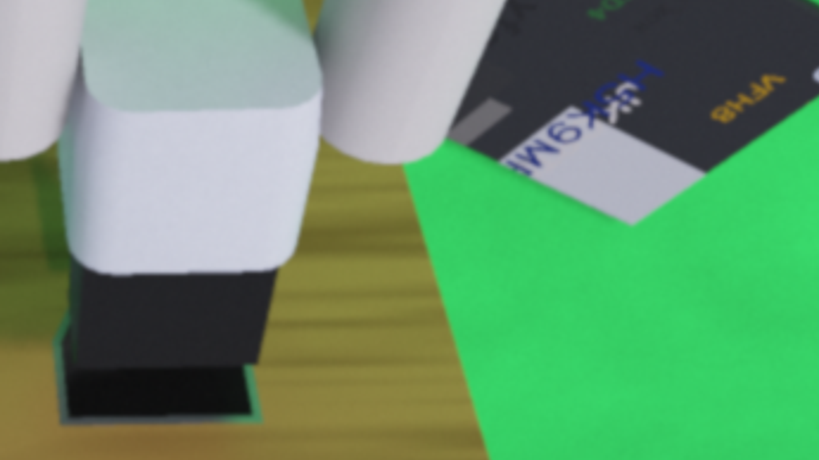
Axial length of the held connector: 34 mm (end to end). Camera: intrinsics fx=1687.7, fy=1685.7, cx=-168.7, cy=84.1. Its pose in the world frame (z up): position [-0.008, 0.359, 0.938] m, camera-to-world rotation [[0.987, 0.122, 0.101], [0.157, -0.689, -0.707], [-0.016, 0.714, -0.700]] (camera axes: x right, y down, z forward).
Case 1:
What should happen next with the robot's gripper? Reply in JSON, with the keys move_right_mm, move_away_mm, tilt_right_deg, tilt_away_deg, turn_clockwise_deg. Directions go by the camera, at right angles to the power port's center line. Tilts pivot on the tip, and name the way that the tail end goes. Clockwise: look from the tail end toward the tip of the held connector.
{"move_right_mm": 0.1, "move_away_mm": 0.1, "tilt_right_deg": 0, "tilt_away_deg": 0, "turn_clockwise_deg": 0}

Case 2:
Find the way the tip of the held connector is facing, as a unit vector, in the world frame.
[0.21, -0.98, 0.00]

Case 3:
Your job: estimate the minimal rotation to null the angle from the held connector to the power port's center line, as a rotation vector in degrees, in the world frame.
[0, 0, 0]

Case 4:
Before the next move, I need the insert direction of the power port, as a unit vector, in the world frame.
[0.21, -0.98, 0.00]
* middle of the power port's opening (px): (151,353)
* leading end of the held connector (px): (157,308)
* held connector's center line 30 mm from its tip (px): (189,72)
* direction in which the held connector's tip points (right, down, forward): [0.06, 0.70, 0.71]
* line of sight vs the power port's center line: 36 deg
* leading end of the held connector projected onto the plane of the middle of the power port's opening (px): (150,354)
